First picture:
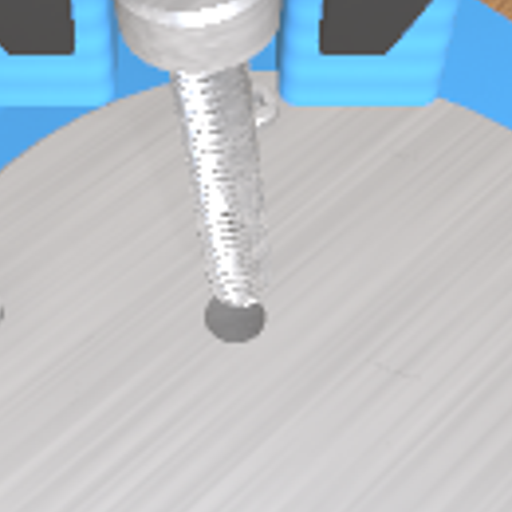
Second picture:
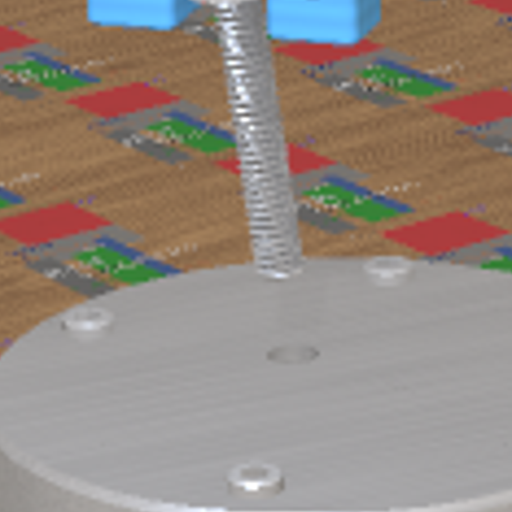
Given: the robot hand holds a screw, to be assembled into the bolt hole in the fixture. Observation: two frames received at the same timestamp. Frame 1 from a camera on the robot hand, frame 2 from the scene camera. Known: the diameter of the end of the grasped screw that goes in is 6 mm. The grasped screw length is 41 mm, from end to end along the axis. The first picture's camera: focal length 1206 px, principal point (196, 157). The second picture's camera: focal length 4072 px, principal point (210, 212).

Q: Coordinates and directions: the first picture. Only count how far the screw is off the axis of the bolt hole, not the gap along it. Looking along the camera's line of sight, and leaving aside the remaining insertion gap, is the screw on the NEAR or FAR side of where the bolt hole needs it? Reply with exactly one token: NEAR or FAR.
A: NEAR

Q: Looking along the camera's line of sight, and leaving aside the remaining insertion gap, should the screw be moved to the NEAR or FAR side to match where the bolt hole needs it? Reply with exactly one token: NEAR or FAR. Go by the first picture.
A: FAR

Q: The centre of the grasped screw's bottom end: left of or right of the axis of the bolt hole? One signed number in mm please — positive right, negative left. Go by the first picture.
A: 0.4

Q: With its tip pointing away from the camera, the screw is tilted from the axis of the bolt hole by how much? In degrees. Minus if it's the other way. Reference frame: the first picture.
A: 3

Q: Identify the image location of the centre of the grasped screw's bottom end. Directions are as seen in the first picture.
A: (240, 280)

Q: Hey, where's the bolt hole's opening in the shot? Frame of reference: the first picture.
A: (235, 316)

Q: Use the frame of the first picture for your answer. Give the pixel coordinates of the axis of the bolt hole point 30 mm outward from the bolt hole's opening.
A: (243, 122)

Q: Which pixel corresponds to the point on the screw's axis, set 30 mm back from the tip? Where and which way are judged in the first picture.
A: (208, 64)

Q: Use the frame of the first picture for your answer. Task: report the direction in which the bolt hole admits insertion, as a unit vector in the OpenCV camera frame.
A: [0.00, 0.64, 0.77]

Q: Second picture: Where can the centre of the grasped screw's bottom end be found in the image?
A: (280, 270)

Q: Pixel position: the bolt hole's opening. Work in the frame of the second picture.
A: (293, 354)

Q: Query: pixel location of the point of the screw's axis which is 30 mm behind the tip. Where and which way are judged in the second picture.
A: (243, 32)

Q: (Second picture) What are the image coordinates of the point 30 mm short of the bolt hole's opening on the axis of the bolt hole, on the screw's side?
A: (285, 118)

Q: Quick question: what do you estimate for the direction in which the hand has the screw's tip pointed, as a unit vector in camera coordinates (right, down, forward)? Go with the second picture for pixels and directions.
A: [0.15, 0.93, 0.33]

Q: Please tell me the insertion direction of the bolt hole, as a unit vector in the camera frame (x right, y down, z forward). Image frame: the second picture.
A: [0.04, 0.94, 0.34]

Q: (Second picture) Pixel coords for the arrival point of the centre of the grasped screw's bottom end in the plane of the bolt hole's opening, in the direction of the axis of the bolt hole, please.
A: (283, 365)

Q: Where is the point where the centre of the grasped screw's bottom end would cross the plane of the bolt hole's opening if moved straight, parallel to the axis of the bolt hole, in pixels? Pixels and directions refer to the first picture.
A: (237, 347)
